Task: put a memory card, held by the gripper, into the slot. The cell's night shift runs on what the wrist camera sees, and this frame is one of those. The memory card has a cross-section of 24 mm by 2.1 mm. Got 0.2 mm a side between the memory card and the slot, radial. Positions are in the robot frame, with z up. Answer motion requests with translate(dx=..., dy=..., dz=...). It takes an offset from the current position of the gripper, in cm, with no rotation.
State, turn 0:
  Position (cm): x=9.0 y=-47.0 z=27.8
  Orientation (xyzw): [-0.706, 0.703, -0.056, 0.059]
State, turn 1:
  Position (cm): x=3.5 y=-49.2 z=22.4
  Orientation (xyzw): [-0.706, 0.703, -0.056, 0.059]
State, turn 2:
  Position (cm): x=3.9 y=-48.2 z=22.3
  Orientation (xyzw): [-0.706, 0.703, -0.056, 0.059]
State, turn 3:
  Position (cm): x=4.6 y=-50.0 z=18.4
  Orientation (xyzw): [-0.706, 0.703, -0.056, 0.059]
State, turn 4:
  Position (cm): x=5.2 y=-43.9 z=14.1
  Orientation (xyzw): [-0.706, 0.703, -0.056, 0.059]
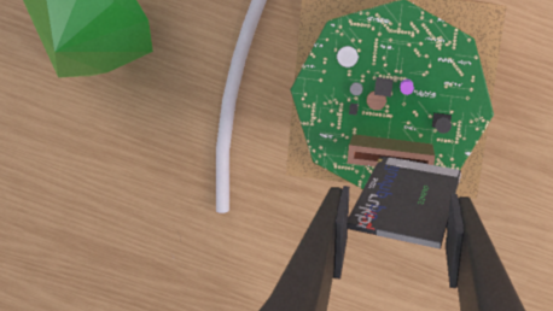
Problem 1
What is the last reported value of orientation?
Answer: [-0.706, 0.703, -0.056, 0.059]

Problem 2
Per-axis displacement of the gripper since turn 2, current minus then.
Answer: x=1.3 y=4.3 z=-8.2
